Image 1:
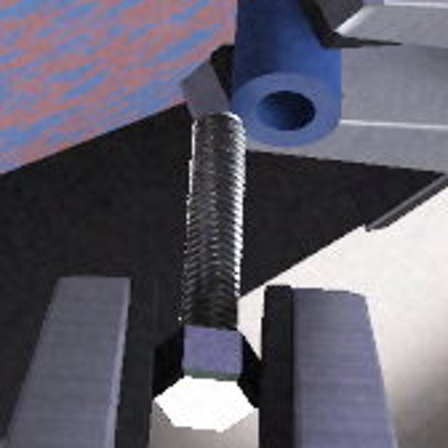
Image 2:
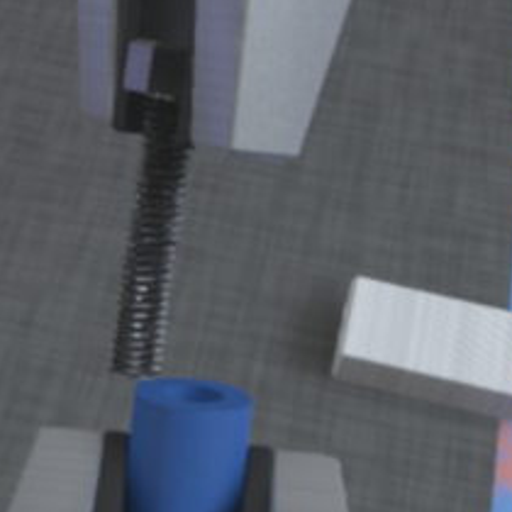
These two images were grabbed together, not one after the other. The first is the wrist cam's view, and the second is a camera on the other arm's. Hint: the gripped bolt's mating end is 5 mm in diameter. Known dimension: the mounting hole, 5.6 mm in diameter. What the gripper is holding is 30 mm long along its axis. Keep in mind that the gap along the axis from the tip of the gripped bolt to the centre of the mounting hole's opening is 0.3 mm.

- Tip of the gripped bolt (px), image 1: (219, 126)
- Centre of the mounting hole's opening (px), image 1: (285, 111)
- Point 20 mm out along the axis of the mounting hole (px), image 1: (279, 292)
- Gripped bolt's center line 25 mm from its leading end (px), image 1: (207, 351)
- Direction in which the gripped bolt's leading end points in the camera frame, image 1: [0.04, -0.66, 0.75]
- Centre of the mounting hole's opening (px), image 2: (193, 393)
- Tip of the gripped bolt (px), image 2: (133, 374)
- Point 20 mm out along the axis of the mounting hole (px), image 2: (215, 168)
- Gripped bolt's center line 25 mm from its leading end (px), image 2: (172, 101)
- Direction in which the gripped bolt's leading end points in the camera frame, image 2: [-0.15, 0.98, 0.10]
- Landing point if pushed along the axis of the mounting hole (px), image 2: (132, 377)
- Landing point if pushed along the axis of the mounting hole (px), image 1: (219, 124)

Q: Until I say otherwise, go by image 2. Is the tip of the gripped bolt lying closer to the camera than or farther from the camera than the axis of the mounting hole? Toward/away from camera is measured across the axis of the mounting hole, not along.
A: Farther

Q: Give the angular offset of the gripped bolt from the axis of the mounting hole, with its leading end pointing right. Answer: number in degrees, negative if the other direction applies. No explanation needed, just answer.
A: -3

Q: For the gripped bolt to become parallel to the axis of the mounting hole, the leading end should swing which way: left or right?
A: Right

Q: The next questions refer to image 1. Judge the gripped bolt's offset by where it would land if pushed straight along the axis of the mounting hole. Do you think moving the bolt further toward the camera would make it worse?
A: No

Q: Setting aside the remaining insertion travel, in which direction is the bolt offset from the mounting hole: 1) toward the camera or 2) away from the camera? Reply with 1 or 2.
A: 2
